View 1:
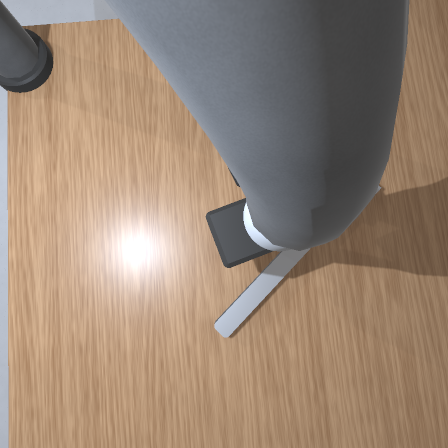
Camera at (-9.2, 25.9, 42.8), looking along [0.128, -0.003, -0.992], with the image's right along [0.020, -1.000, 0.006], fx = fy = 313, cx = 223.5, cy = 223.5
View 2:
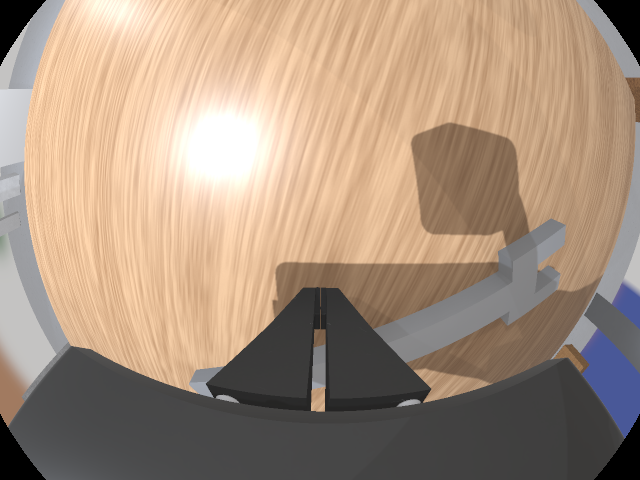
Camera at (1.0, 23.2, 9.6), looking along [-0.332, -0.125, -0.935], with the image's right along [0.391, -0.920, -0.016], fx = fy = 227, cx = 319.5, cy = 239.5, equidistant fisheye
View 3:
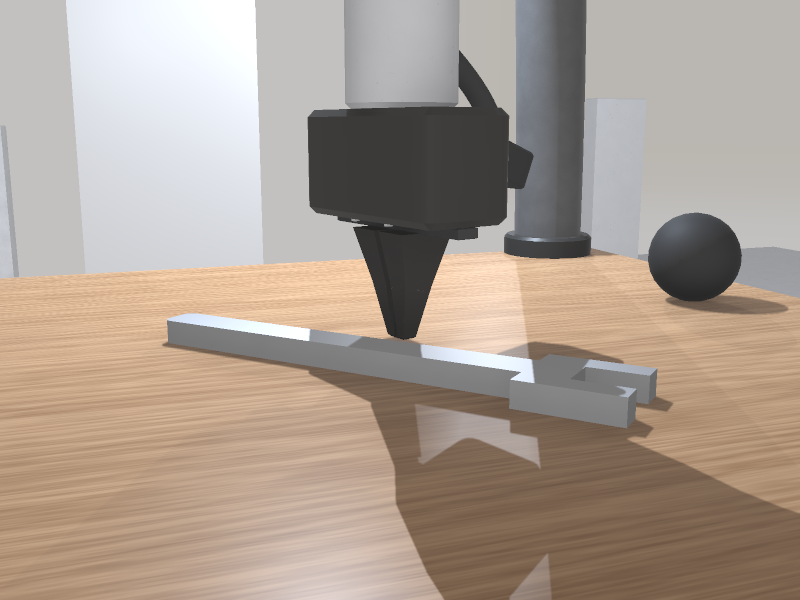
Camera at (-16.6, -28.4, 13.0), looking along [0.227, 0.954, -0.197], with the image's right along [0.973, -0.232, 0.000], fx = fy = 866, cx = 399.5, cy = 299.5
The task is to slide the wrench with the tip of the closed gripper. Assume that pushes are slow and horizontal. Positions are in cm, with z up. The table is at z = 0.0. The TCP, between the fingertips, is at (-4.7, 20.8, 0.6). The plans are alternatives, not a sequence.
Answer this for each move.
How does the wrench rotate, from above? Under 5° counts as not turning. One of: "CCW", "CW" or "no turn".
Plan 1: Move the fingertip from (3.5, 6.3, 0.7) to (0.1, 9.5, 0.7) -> no turn
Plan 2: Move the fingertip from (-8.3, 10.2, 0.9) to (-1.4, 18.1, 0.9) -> CCW
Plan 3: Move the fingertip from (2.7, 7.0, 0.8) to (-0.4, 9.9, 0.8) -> no turn
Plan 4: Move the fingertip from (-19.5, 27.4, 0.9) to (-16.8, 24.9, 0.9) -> no turn
